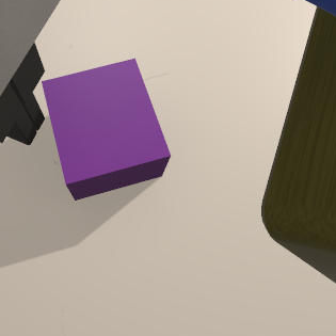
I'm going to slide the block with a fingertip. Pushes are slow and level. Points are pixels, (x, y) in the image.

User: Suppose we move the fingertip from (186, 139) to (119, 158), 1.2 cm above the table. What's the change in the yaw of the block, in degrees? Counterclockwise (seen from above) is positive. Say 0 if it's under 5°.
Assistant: -37
